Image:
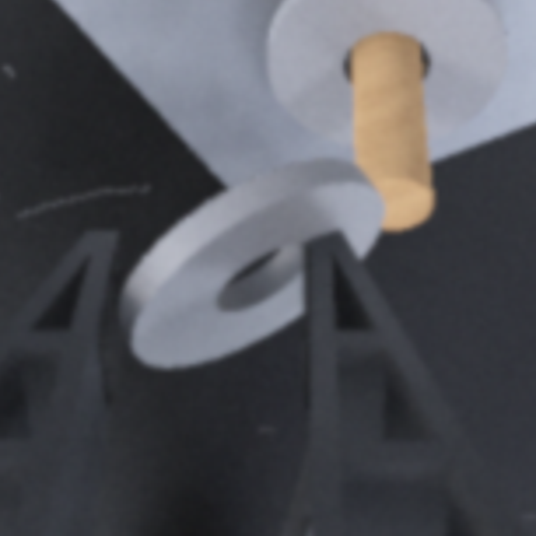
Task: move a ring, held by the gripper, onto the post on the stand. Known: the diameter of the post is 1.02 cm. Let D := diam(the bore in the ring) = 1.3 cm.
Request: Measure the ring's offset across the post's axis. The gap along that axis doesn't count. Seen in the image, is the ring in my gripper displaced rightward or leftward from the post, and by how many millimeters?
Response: Leftward, 19.2 mm
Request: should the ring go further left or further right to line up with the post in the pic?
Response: further right
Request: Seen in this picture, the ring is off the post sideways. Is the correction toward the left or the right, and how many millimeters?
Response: Toward the right, 19.2 mm
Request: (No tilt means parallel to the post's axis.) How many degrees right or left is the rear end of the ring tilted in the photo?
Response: 31° right.
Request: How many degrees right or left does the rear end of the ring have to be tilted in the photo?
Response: 31° left.
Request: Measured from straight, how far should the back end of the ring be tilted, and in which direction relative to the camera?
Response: 14°, toward the camera
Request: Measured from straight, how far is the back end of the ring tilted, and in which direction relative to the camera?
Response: 14°, away from the camera
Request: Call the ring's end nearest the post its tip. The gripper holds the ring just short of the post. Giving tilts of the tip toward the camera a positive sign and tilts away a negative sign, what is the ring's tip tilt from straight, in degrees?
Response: +14°
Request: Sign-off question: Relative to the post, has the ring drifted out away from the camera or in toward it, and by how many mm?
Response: In toward the camera, 6.9 mm
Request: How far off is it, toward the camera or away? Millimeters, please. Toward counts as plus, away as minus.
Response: +6.9 mm
